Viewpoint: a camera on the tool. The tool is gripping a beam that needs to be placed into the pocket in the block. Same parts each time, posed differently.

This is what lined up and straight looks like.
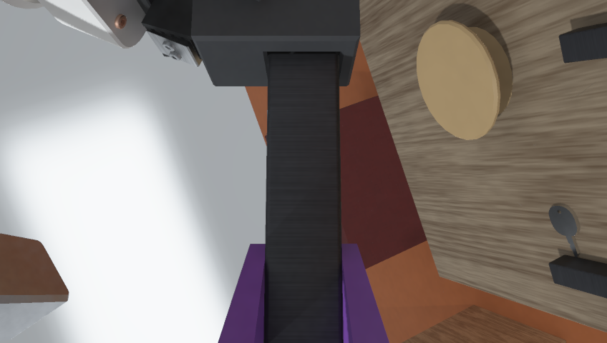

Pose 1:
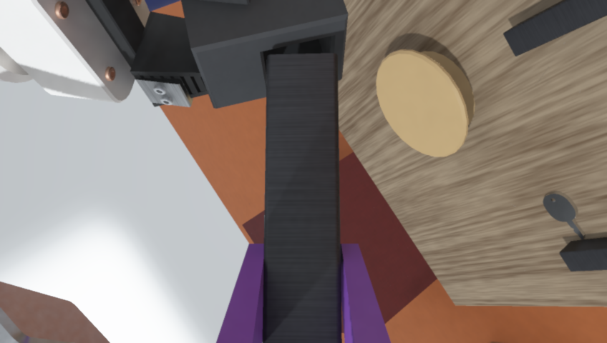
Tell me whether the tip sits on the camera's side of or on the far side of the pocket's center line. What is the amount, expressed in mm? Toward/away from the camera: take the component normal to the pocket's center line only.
5 mm to the camera's side

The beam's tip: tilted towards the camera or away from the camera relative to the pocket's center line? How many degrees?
7° towards

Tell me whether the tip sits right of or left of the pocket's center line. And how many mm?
1 mm right

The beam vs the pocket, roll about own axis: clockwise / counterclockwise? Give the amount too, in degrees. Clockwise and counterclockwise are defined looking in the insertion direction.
3° counterclockwise
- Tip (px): (303,68)
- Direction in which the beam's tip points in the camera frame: [0.00, -0.98, 0.21]
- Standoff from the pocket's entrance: 5 mm

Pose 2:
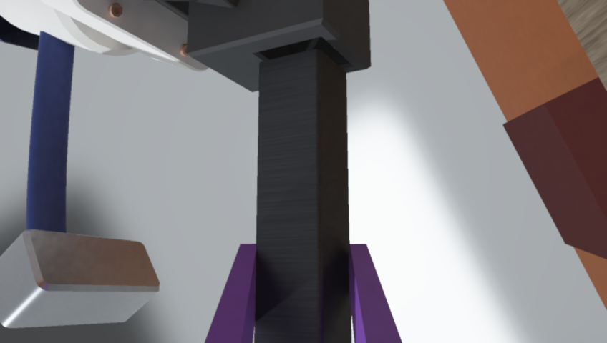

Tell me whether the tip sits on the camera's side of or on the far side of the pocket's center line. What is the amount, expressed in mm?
0 mm

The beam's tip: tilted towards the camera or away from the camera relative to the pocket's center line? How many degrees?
0°

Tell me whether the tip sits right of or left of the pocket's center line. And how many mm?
0 mm

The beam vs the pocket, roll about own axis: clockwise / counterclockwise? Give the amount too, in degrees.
0°
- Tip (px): (303,68)
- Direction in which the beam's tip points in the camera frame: [0.00, -0.98, 0.21]
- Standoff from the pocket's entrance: 3 mm

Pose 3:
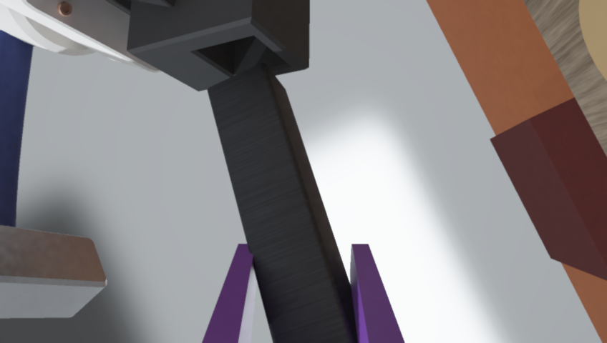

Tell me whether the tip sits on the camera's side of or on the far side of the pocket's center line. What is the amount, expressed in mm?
7 mm to the far side

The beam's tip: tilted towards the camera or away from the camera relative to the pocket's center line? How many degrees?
12° away

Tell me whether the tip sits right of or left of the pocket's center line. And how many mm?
2 mm right

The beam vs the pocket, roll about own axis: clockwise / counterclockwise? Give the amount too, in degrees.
10° clockwise
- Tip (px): (248,90)
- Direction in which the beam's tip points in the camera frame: [-0.28, -0.88, 0.39]
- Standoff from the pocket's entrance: 7 mm

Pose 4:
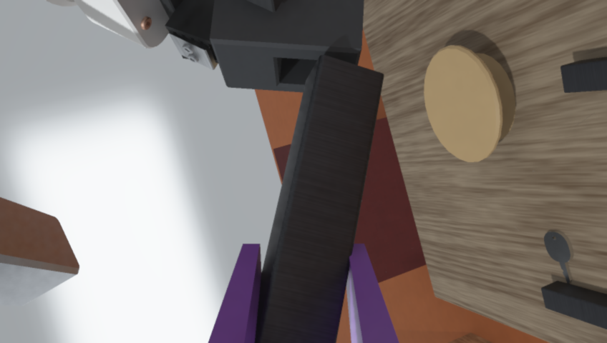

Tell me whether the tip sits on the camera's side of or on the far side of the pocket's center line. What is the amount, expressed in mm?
9 mm to the camera's side

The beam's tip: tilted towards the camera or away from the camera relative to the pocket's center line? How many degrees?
4° away

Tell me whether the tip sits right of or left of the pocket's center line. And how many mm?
11 mm right

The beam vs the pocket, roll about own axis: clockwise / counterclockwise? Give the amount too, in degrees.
13° clockwise
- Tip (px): (343,78)
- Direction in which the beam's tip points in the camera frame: [0.20, -0.93, 0.30]
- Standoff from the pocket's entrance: 5 mm

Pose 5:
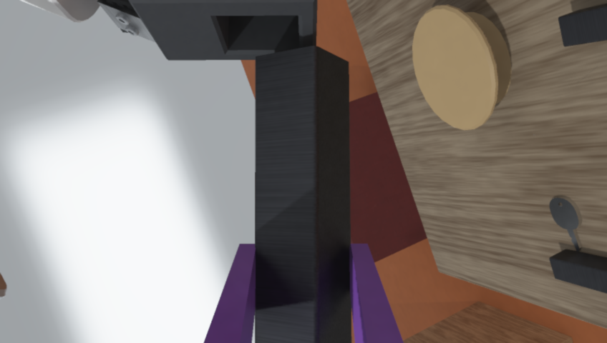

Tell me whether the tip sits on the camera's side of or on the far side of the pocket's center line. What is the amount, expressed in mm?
7 mm to the far side

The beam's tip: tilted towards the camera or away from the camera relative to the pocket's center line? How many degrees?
9° towards

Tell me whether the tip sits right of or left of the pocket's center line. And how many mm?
12 mm right

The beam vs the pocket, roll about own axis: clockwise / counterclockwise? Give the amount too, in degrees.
31° counterclockwise
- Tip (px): (302,59)
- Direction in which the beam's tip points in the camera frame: [0.00, -1.00, 0.06]
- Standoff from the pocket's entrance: 3 mm
